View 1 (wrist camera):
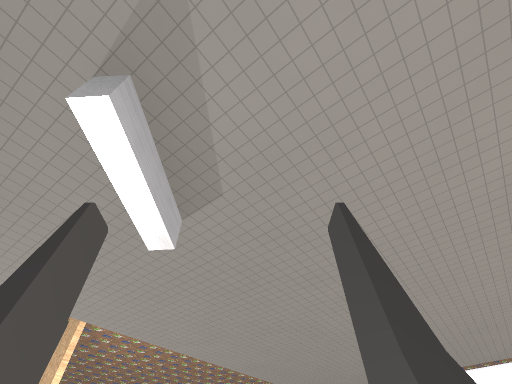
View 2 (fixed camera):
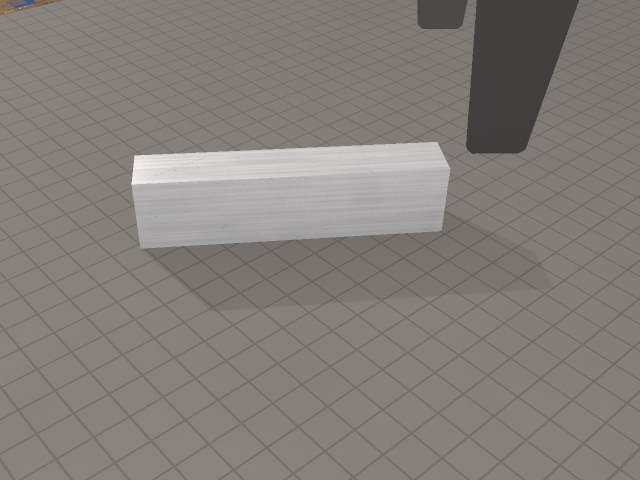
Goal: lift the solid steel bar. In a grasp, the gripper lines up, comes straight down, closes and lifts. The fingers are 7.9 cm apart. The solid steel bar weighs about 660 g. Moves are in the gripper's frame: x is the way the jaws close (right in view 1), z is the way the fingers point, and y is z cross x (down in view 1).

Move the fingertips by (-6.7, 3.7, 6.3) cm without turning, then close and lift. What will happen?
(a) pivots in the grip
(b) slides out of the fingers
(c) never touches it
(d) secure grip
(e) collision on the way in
c

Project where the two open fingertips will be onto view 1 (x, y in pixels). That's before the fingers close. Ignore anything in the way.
(55, 181) and (186, 181)

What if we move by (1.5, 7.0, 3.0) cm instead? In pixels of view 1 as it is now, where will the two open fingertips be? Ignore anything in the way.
(190, 258) and (318, 257)

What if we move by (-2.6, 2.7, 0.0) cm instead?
(60, 261) and (255, 259)

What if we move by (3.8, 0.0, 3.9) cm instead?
(222, 153) and (392, 154)

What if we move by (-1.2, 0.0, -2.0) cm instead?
(28, 267) and (307, 265)
